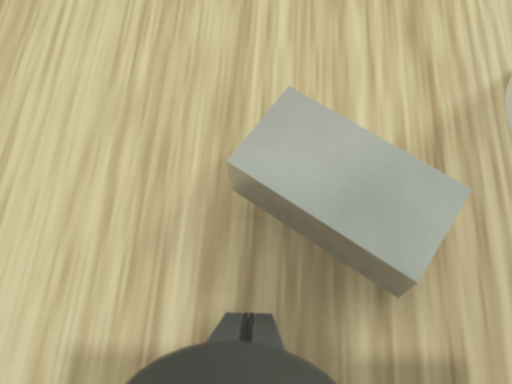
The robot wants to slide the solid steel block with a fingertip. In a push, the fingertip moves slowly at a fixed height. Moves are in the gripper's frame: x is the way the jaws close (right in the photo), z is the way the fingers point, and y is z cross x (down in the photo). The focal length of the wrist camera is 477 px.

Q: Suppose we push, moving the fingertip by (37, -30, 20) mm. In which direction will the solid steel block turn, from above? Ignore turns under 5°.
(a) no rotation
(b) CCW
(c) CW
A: b

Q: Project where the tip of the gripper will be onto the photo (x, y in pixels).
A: (353, 225)
